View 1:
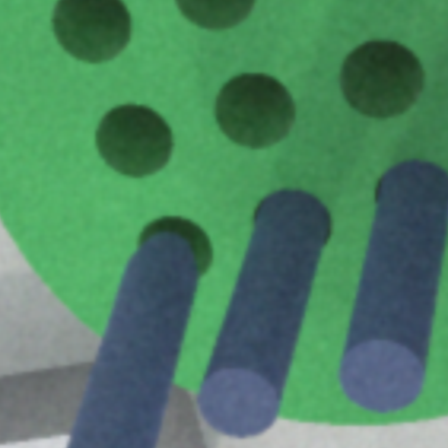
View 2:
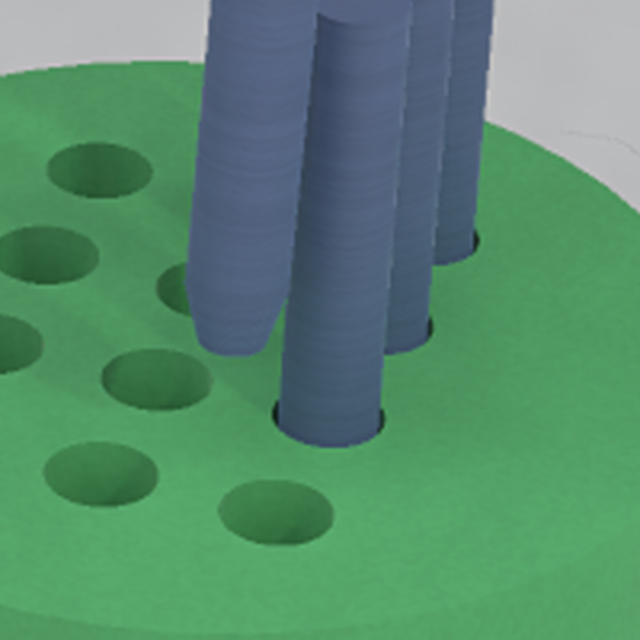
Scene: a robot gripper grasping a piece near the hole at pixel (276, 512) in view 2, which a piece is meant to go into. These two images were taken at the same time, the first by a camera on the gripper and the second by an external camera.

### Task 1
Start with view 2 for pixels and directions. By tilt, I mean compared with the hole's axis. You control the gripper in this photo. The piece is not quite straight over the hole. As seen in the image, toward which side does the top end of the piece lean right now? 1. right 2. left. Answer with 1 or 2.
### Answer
1
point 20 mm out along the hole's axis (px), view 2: (290, 306)
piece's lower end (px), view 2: (231, 339)
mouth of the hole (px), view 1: (174, 250)
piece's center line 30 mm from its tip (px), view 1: (126, 394)
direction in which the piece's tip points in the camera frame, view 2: [-0.06, 0.84, 0.54]
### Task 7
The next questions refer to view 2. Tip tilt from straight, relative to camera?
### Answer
2° toward the camera.
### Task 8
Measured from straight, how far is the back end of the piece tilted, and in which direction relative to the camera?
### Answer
2°, away from the camera
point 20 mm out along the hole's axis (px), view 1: (141, 332)
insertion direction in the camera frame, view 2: [-0.03, 0.82, 0.58]
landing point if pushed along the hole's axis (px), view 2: (223, 473)
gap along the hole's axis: 13.2 mm
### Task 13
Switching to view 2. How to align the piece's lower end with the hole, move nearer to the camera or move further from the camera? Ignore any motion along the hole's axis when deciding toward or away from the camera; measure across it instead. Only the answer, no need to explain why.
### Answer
nearer
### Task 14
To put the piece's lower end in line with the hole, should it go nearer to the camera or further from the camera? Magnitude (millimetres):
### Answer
nearer, 5.1 mm
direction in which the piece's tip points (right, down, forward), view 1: [0.19, -0.56, 0.81]
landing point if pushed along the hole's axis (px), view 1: (188, 203)
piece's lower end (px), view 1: (167, 254)
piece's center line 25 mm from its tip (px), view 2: (258, 66)
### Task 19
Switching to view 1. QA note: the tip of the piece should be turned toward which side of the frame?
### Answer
Right
